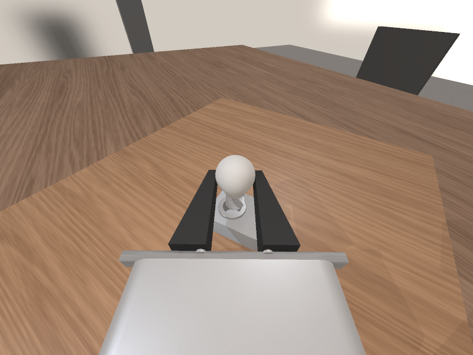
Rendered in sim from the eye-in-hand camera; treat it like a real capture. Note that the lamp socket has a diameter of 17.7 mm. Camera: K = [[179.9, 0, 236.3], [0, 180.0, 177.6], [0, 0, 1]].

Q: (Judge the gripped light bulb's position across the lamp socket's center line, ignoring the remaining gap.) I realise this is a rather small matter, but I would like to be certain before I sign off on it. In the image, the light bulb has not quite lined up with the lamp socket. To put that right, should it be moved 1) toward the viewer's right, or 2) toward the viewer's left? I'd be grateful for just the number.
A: 2

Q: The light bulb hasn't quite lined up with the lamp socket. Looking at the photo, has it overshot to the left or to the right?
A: It has overshot to the right.

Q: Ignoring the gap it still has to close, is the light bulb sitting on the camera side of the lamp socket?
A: No
